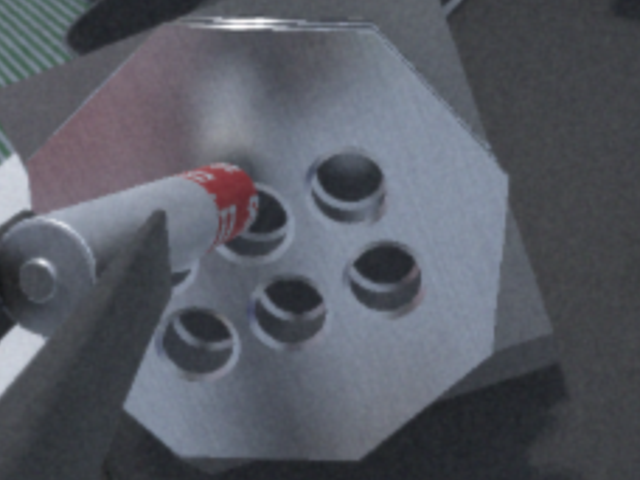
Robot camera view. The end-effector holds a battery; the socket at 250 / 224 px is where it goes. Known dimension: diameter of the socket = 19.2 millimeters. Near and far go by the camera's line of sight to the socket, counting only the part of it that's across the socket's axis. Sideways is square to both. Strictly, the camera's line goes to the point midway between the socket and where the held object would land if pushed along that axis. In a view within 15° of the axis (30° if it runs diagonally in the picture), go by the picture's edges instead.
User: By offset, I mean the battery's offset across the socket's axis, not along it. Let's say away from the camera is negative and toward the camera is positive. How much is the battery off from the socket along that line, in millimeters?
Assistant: +6 mm
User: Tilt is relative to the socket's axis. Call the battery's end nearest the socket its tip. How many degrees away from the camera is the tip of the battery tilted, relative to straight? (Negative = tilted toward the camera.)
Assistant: 3°
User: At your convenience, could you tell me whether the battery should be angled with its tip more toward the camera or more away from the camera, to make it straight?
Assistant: Toward
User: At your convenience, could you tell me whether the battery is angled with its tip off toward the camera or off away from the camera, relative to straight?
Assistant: Away
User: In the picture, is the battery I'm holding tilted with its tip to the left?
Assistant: No
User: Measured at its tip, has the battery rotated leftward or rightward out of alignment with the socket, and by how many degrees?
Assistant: Rightward, 15°
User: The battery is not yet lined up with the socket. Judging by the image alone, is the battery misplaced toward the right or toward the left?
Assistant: Toward the left
